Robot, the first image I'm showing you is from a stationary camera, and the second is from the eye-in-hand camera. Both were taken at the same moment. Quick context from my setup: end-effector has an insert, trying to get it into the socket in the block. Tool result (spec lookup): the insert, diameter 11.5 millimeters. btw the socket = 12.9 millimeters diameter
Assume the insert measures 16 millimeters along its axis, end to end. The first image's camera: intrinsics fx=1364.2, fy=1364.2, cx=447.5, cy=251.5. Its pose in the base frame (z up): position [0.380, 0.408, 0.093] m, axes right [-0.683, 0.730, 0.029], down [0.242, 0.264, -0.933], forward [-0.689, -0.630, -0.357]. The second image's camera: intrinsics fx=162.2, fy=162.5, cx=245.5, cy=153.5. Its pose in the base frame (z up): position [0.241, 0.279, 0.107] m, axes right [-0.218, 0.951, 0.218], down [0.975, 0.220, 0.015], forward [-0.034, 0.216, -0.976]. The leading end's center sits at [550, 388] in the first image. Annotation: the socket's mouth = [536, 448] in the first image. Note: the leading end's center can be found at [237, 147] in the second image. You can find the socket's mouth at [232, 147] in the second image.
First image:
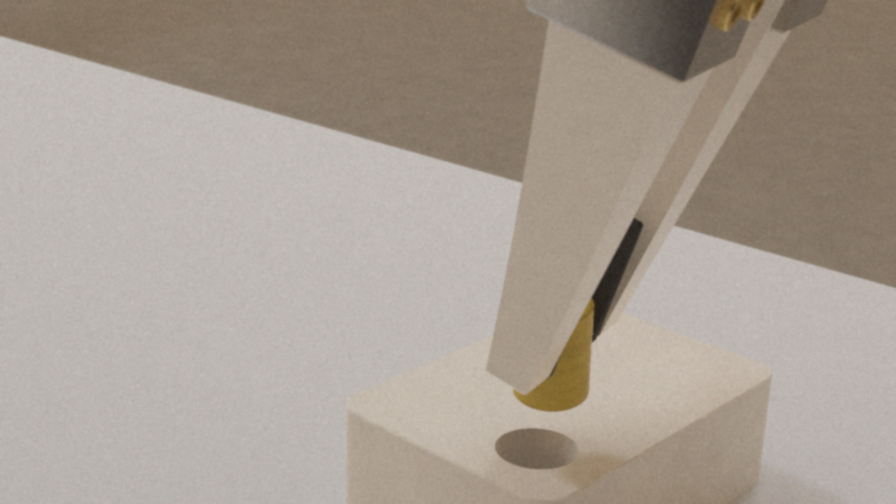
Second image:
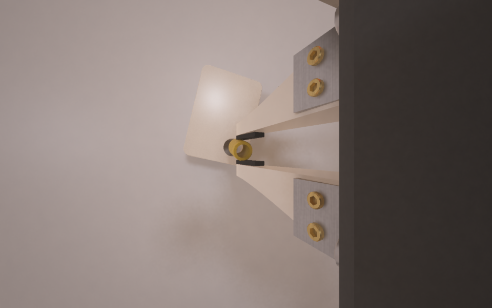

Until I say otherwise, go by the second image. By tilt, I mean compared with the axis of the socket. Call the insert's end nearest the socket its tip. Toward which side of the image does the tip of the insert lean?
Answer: Left
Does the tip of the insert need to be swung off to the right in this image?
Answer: Yes.
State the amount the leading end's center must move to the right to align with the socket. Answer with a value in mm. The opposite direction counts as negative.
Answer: -1.7
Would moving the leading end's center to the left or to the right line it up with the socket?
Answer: Left
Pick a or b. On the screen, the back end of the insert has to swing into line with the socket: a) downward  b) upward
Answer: b
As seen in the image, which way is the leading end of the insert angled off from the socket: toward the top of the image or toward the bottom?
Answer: top
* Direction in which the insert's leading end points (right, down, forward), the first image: [0.01, 0.85, 0.52]
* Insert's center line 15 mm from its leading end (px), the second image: [242, 151]
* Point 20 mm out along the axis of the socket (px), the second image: [236, 146]
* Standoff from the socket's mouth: 10.7 mm
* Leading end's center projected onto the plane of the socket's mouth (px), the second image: [234, 147]
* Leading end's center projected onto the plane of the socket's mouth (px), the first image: [546, 451]
